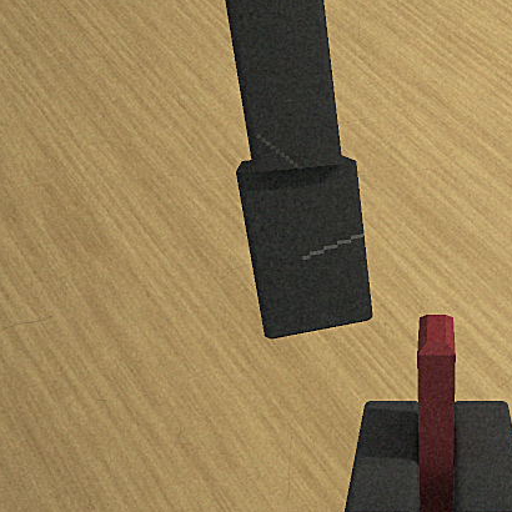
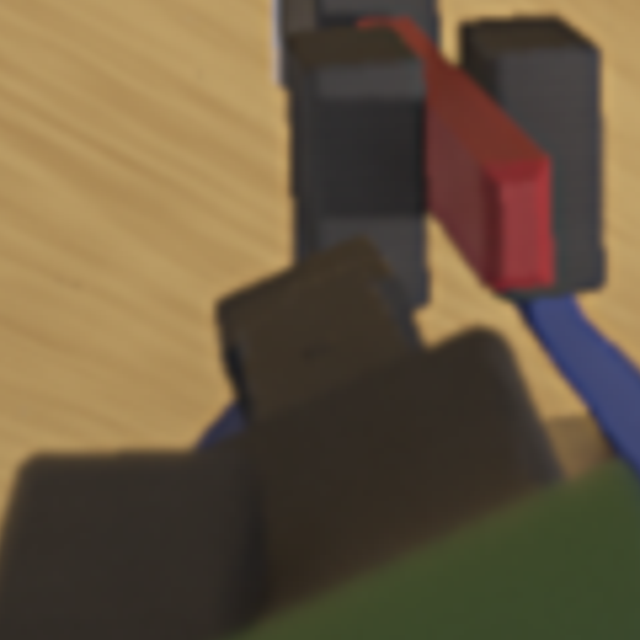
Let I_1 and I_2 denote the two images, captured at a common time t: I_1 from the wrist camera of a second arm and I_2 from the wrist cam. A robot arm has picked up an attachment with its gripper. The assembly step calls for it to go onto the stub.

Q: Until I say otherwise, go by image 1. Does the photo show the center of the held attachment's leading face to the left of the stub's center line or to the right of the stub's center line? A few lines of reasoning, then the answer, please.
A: Leading end at (314, 305), stub at (436, 327)
Gap along the axis ≈ 6.8 mm
Pushed straight on, it lands at (320, 354)
Its miss has a component of 117.3 px to the left
Scale that way ≈ 8.05 px/mm
Offset = 117.3 / 8.05 = 14.6 mm
Answer: Left
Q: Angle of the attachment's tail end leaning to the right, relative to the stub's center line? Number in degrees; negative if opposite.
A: -2
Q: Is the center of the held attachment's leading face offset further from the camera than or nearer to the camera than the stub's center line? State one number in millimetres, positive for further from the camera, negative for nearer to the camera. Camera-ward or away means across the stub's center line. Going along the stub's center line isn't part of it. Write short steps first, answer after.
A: Image 1: leading end at (314, 305), stub at (436, 327)
Image 2: leading end at (333, 373), stub at (520, 229)
Let g be the gap along the axis, d the offset away from image 1's camera, and s the offset to the right in image 1
s ≈ -14.6 mm
In image 1 it looks 2.5 mm out along the axis: 0.84 g + 0.54 d + 0.07 s = 2.5
In image 2 it looks -0.9 mm out along the axis: 0.37 g - 0.81 d + 0.45 s = -0.9
Solving: g = 6.7 mm, d = -3.9 mm
Answer: -3.9
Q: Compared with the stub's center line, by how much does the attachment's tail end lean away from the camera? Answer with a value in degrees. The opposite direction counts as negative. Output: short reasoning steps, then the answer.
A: If it were straight, the attachment would be seen about 61° from end-on
It's seen about 69° from end-on
Its tail end leans 69 - 61 = 8° further from the camera, so its leading end points nearer to the camera
Answer: 8
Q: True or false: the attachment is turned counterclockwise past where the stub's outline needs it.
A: True
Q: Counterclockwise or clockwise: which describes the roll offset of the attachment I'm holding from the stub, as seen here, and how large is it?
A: Counterclockwise, 19°.
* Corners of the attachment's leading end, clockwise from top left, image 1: (264, 292), (350, 278), (374, 320), (264, 341)
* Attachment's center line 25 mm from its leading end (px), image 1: (281, 73)
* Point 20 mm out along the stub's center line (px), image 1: (436, 178)
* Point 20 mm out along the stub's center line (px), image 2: (603, 328)
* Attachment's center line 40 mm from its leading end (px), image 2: (410, 570)
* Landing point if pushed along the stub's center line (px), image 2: (318, 337)
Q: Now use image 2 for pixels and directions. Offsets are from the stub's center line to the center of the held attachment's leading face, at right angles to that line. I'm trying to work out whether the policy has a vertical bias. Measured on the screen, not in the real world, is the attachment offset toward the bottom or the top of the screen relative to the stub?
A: Bottom
